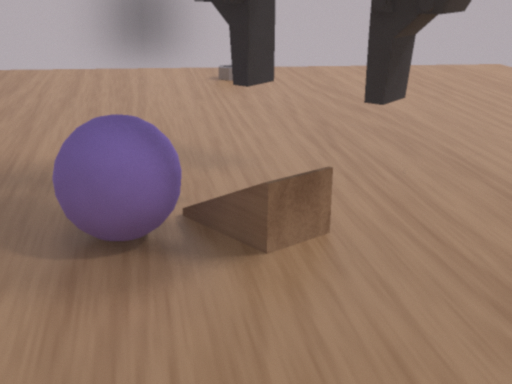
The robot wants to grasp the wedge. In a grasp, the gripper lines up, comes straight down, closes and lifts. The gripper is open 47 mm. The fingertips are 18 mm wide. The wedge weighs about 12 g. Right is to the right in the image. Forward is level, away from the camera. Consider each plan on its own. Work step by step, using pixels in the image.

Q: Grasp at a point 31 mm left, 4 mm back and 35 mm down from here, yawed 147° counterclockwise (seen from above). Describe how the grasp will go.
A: Open fingertips: (208, 169) and (251, 207)
Their height above the table: 14 mm
Way in: a finger hits the wedge at (280, 180).
Answer: A finger hits the wedge on the way in.

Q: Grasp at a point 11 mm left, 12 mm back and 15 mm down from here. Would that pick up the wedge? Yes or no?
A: Open fingertips: (230, 129) and (344, 149)
Their height above the table: 34 mm
Way in: clear.
Between the pads: nothing. They close 10 mm short of it.
Answer: No
